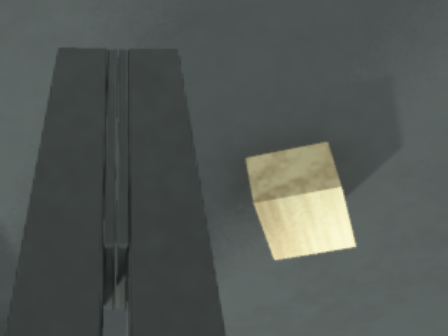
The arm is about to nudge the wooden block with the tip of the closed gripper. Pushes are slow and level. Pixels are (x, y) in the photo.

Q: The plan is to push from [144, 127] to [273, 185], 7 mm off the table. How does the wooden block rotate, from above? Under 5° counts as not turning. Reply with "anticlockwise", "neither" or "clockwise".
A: neither
